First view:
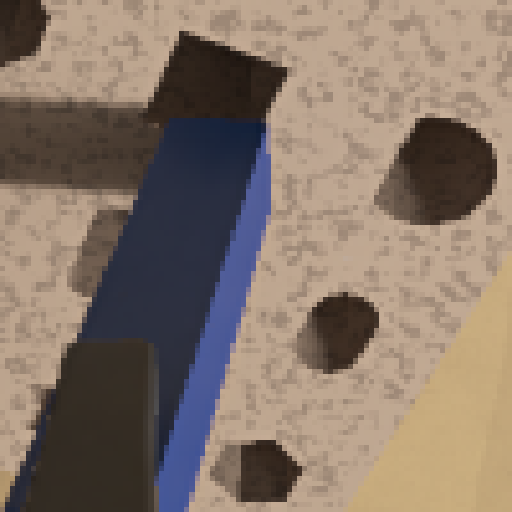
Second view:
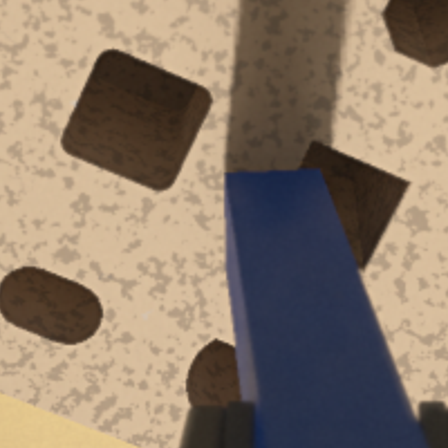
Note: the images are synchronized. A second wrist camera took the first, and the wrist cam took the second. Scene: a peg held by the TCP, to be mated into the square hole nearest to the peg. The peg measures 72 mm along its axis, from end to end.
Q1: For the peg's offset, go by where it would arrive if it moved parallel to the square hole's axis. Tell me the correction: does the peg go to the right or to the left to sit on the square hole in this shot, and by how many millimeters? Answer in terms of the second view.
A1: To the right, 8.5 millimeters

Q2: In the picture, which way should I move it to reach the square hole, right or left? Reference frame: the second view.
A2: right

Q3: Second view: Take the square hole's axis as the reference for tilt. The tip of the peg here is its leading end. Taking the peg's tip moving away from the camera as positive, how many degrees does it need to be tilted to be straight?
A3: -6°

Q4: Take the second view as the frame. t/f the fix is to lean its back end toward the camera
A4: false

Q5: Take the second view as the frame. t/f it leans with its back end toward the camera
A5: true

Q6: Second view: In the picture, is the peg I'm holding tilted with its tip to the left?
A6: Yes

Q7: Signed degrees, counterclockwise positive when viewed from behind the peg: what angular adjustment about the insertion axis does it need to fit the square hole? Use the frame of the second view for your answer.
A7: -25

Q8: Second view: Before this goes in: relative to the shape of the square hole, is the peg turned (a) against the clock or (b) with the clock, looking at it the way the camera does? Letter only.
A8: a
